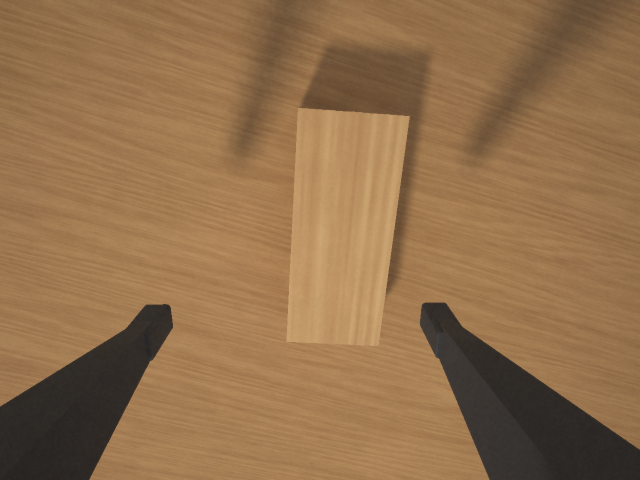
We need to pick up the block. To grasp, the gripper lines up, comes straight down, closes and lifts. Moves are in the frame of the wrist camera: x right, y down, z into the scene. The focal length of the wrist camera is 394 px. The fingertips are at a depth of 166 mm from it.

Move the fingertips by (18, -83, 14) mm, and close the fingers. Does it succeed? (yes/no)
yes

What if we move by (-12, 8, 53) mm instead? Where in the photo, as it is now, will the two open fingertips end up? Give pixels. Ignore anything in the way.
(185, 313) and (373, 311)

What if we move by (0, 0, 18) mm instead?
(187, 308) and (410, 307)

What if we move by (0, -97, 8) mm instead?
(179, 90) and (415, 91)

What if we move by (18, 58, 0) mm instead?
(215, 455) and (462, 451)

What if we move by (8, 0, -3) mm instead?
(189, 317) and (441, 316)

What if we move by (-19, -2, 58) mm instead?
(177, 293) and (361, 292)

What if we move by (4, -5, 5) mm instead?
(185, 301) and (426, 300)
